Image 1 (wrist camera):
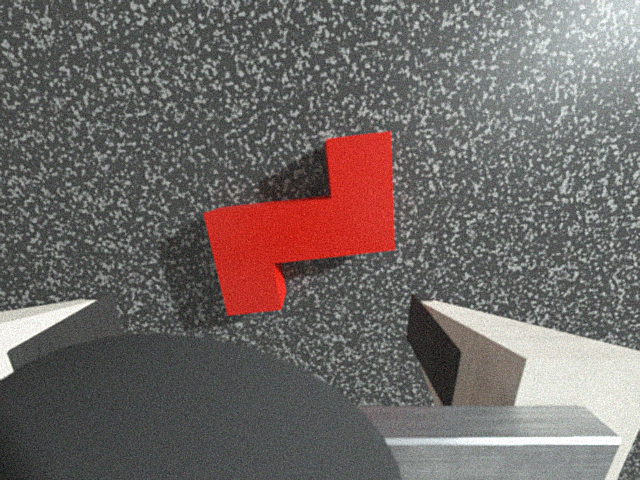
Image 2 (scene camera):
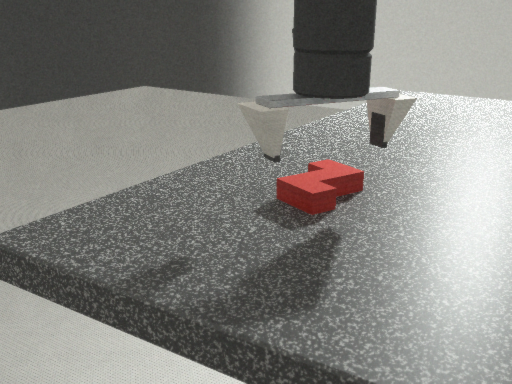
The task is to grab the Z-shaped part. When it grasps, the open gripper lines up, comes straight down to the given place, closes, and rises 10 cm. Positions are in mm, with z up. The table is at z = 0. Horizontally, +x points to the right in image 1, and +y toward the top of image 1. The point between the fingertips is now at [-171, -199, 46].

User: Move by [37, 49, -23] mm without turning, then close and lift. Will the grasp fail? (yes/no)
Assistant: yes

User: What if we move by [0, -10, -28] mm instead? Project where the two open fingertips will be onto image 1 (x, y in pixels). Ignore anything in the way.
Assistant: [171, 300] and [384, 301]

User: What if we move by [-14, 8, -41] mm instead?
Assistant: [152, 255] and [351, 256]
